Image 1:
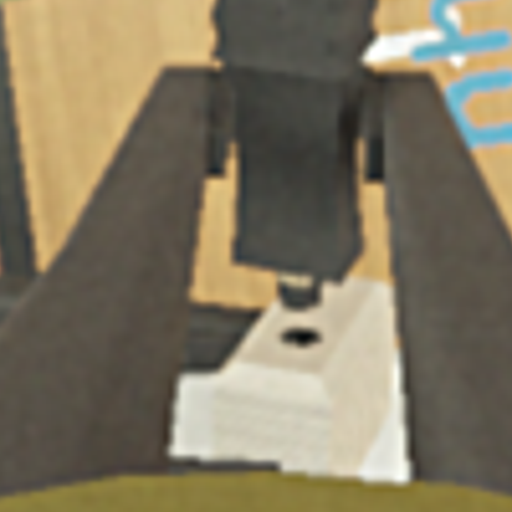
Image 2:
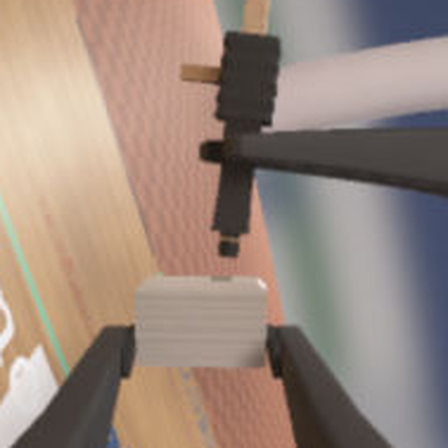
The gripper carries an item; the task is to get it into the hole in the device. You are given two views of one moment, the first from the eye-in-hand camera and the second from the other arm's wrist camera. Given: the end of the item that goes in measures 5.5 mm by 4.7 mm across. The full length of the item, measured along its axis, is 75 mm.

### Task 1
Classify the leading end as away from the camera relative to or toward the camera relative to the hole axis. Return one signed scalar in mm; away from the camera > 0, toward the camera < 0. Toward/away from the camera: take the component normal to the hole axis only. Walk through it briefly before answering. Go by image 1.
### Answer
Image 1: leading end at (298, 301), hole at (300, 336)
Image 2: leading end at (227, 256), hole at (221, 278)
Let g be the gap along the axis, d the offset away from image 1's camera, and s the offset to the right in image 1
s ≈ -0.3 mm
In image 1 it looks 4.0 mm out along the axis: 0.89 g + 0.46 d = 4.0
In image 2 it looks 1.3 mm across the axis (right is positive): -0.96 d - 0.27 s = 1.3
Solving: g = 5.2 mm, d = -1.3 mm
Answer: -1.3

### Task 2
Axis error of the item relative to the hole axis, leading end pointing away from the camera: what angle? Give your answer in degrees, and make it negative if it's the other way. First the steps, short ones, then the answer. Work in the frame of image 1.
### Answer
If it were straight, the item would be seen about 64° from end-on
It's seen about 58° from end-on
Its rear end leans 64 - 58 = 6° toward the camera, so its leading end points away from the camera
Answer: 6
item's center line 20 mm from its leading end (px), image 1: (297, 144)
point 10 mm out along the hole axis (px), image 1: (302, 258)
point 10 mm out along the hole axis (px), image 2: (222, 236)
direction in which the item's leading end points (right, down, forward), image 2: [-0.12, 0.97, 0.22]
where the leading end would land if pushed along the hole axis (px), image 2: (227, 278)
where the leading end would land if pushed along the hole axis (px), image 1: (297, 341)
